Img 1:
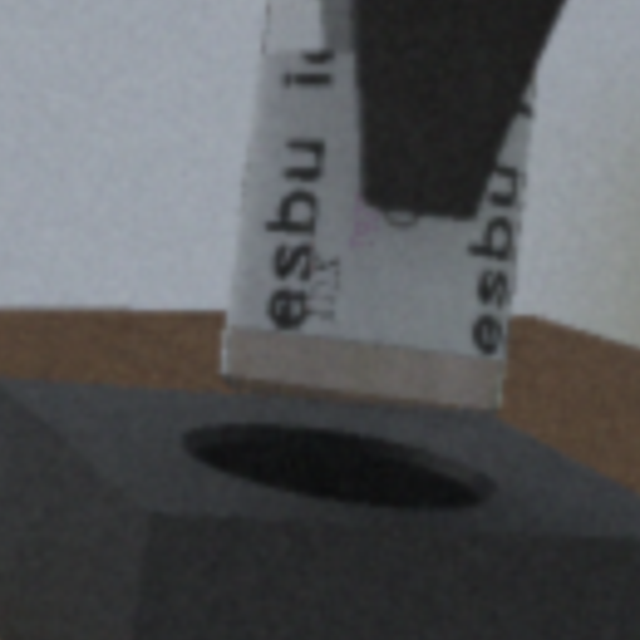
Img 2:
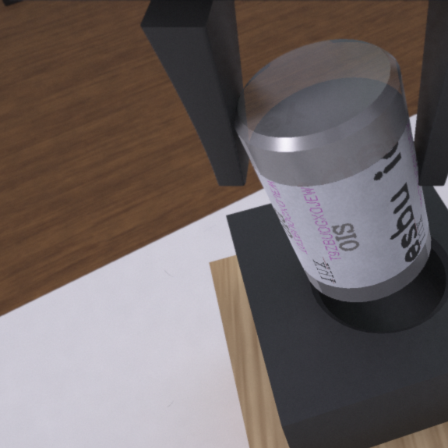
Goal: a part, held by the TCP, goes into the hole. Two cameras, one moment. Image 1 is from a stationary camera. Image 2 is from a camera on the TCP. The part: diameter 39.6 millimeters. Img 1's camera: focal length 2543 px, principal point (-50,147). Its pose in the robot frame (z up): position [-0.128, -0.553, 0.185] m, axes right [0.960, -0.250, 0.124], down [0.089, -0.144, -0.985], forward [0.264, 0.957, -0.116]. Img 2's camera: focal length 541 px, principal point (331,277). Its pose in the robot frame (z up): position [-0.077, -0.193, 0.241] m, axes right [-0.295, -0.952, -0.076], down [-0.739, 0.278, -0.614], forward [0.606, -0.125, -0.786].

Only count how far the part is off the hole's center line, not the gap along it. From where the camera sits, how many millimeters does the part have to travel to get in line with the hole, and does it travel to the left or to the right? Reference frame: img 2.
4.1 mm, to the right

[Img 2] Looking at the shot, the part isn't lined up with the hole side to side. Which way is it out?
Left

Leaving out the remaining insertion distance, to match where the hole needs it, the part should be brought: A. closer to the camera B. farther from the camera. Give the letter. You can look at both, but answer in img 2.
A

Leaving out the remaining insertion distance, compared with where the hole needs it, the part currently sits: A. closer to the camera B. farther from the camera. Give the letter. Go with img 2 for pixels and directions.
B

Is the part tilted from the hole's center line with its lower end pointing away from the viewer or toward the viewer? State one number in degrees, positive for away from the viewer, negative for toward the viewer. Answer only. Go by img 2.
+1
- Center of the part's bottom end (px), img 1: (357,405)
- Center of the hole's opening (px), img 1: (338,464)
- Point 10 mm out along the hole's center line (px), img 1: (348,395)
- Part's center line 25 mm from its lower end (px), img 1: (377,231)
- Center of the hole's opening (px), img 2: (380,272)
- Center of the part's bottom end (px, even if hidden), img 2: (367,252)
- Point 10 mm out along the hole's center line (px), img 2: (380,252)
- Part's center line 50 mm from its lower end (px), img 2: (323,119)
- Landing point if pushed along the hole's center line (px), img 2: (367,268)
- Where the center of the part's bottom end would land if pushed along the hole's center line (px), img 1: (349,459)

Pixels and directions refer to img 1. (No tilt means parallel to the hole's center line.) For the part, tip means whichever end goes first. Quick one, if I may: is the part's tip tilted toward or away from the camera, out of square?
Toward

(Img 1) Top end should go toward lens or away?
toward

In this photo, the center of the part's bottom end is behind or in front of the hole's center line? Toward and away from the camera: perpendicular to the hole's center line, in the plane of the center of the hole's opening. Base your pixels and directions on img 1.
Behind
